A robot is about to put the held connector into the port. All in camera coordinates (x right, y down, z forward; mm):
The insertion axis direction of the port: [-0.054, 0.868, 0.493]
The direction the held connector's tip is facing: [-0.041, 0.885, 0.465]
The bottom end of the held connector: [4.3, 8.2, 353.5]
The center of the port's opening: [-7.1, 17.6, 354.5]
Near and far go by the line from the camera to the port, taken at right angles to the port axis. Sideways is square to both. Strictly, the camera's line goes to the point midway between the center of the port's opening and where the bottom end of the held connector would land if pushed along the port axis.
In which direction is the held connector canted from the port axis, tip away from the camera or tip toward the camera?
toward

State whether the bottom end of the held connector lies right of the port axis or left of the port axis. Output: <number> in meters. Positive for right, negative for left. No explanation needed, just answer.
0.0108

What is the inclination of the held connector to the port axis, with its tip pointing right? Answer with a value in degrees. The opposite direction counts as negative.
1

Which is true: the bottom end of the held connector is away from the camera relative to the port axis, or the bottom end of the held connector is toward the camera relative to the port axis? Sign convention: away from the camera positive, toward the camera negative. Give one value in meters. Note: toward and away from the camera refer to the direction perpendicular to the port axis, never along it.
0.0041
